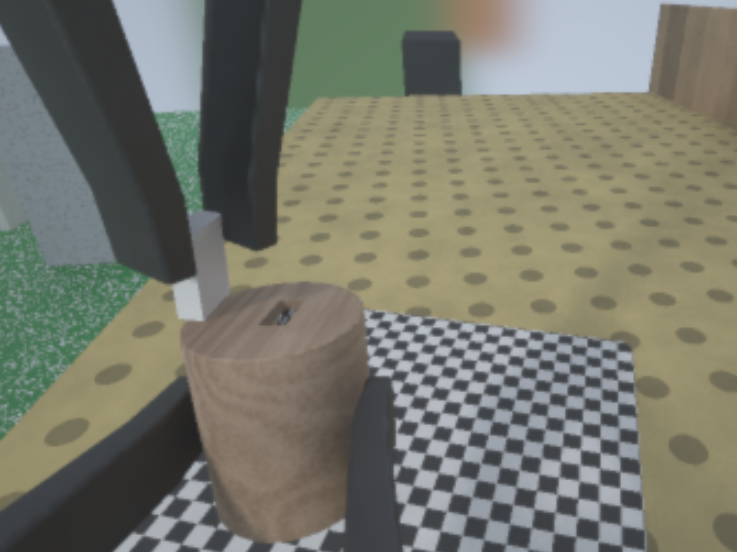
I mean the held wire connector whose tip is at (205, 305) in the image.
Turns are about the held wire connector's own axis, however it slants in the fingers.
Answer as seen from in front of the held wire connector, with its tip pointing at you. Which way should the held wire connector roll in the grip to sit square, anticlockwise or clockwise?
Anticlockwise
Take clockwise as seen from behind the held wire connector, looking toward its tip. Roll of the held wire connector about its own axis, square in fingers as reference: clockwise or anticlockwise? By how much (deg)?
26.9 deg anticlockwise
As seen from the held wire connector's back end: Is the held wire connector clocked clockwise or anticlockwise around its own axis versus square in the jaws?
Anticlockwise
